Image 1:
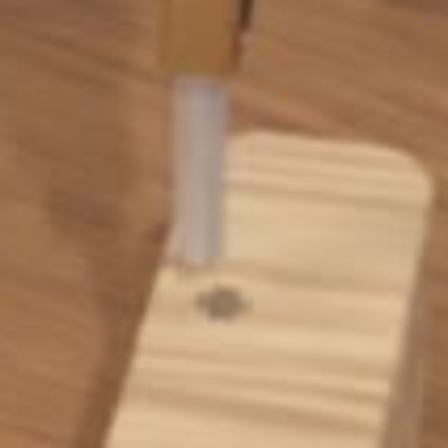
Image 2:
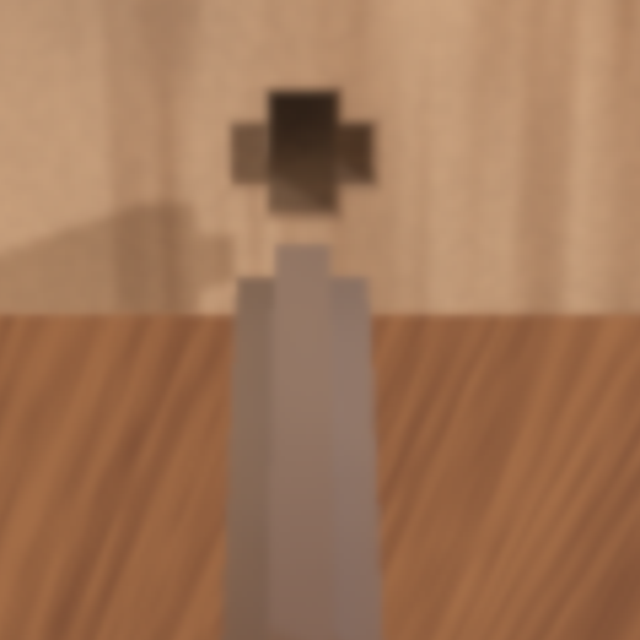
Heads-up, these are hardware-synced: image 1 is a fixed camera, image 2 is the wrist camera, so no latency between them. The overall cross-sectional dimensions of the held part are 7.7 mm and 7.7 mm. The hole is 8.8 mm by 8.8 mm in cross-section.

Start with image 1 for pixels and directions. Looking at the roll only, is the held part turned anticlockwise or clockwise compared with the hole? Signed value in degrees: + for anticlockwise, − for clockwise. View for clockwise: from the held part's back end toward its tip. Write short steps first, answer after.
Across its tip, its midline runs from (177, 250) to (223, 256)
Matched to the hole, that would run from (177, 250) to (223, 256)
So it's rolled about 0°
Final answer: 0

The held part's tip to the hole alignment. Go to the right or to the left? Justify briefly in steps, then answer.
Tip at (200, 253), hole at (224, 301)
Gap along the axis ≈ 9.4 mm
Pushed straight in, it lands at (200, 298)
Its miss has a component of 24.1 px to the left
Scale that way ≈ 6.09 px/mm
Offset = 24.1 / 6.09 = 4.0 mm
Final answer: right

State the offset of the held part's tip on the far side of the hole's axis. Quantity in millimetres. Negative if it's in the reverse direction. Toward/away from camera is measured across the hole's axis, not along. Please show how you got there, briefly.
Image 1: tip at (200, 253), hole at (224, 301)
Image 2: tip at (302, 296), hole at (301, 155)
Let g be the gap along the axis, d the offset away from image 1's camera, and s the offset to the right in image 1
s ≈ -4.0 mm
In image 1 it looks 7.8 mm out along the axis: 0.78 g + 0.62 d = 7.8
In image 2 it looks 0.1 mm across the axis (right is positive): -0.99 d - 0.17 s = 0.1
Solving: g = 9.5 mm, d = 0.6 mm
Final answer: 0.6

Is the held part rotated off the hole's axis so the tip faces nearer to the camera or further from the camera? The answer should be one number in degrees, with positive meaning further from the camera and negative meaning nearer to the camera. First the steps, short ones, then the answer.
Tip at (200, 253)
30 mm back along its center line: (201, 103)
If it were straight, that would be at (201, 103)
The difference has a component of 0.0 px further from the camera
At about 3.66 px/mm, that's 0.0 / 3.66 = 0.0 mm
Its back end leans asin(0.0 / 30) = 0° that way
Final answer: 0

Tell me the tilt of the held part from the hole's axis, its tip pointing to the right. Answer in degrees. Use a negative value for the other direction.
0
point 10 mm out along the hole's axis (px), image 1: (224, 253)
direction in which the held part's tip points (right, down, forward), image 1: [0.04, 0.83, 0.55]
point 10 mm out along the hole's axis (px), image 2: (301, 243)
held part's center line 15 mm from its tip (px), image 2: (302, 449)
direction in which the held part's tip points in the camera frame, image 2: [0.00, -0.55, 0.84]
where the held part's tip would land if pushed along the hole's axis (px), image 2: (302, 212)
